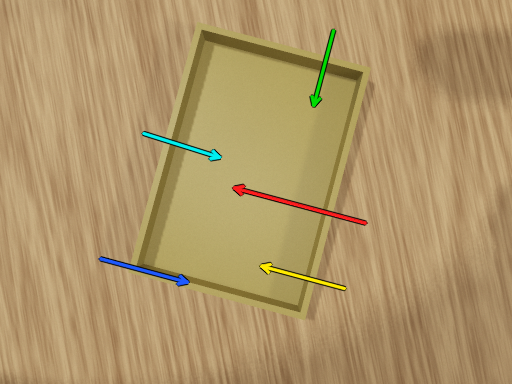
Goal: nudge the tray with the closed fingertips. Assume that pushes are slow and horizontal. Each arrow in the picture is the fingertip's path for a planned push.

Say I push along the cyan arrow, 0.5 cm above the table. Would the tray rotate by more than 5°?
No
